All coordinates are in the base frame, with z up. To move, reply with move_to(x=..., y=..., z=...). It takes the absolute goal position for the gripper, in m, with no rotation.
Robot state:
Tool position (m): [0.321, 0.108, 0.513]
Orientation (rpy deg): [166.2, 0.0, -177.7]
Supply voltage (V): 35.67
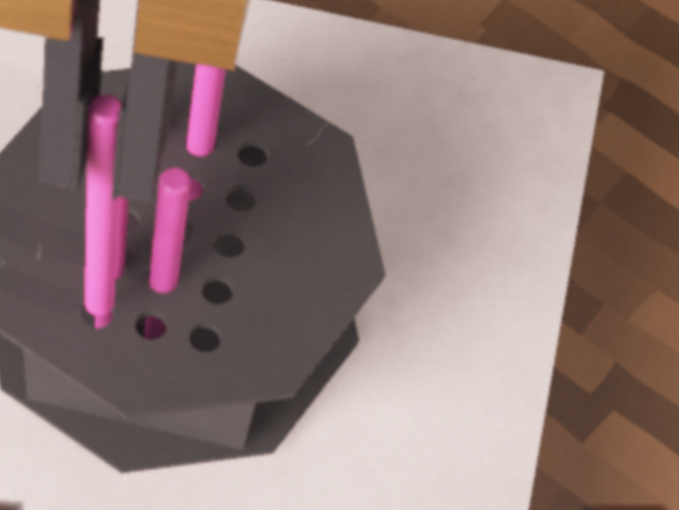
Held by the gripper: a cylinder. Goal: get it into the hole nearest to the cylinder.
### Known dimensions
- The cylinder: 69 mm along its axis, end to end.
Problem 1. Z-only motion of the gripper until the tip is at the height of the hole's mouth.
move_to(x=0.321, y=0.108, z=0.509)
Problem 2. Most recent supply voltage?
35.67 V
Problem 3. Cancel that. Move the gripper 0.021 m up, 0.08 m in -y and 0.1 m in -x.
move_to(x=0.221, y=0.028, z=0.534)
